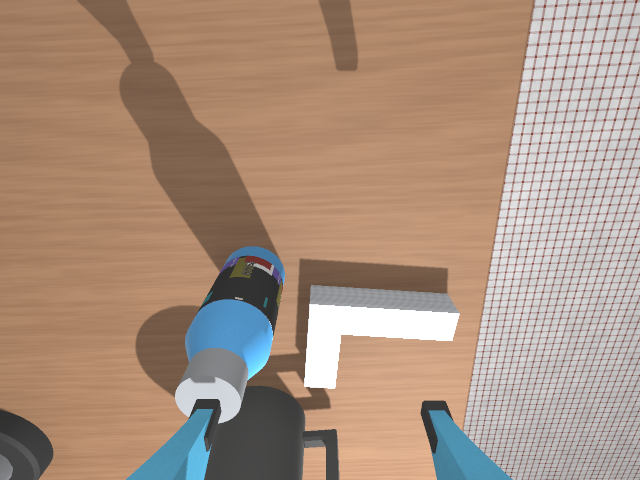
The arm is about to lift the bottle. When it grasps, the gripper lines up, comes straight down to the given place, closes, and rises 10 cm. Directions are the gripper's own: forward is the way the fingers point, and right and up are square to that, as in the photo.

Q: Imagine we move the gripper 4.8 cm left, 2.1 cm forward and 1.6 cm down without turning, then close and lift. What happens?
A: It's held firmly, and lifts cleanly.
